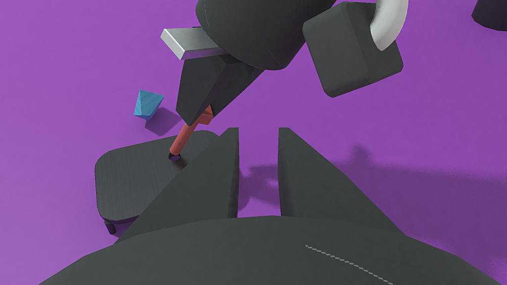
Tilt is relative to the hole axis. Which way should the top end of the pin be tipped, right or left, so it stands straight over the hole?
It should be tipped left.
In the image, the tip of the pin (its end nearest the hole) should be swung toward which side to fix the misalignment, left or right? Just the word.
right
